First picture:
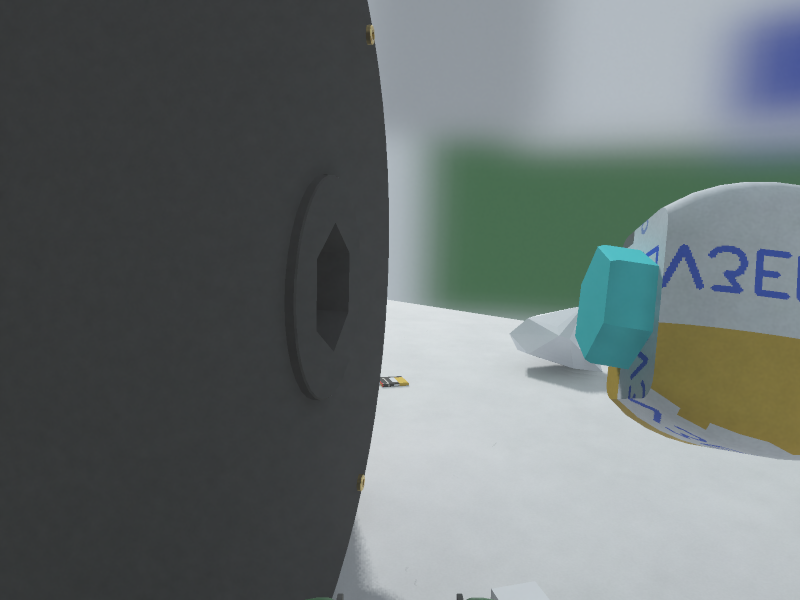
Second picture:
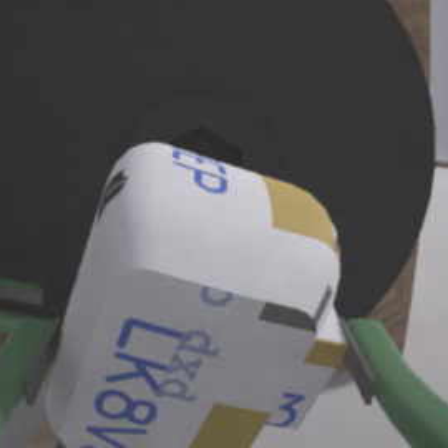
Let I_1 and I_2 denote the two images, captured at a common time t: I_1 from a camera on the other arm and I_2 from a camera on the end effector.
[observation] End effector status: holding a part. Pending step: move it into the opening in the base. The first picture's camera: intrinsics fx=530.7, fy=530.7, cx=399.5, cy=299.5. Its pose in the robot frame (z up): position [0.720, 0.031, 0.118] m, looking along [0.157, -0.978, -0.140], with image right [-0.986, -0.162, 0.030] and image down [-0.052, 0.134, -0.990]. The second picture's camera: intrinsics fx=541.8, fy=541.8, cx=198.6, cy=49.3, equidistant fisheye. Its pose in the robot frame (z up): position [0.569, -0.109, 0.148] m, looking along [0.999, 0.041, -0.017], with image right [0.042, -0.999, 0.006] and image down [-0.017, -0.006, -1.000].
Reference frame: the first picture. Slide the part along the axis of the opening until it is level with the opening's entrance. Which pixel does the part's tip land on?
(333, 288)
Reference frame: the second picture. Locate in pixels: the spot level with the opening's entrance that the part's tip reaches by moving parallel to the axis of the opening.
(197, 172)
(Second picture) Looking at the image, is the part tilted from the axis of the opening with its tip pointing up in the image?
yes
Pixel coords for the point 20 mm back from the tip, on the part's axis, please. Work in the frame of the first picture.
(677, 315)
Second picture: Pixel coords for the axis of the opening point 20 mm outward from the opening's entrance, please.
(197, 187)
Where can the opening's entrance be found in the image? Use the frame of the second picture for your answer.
(200, 172)
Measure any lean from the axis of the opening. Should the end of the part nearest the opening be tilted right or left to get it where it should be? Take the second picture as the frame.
right
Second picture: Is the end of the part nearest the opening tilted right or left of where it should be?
left
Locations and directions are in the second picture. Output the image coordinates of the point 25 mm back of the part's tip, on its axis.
(183, 289)
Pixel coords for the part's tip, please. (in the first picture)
(591, 301)
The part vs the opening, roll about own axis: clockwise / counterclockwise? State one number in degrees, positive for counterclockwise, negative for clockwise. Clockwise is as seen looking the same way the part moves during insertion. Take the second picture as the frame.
-19
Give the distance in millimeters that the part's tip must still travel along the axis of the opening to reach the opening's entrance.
64 mm
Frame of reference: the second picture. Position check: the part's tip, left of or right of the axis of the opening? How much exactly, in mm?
left, 1 mm
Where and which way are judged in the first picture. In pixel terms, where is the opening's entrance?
(334, 288)
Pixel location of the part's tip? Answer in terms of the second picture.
(186, 234)
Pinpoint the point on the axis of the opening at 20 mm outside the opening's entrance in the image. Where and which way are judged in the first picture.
(410, 292)
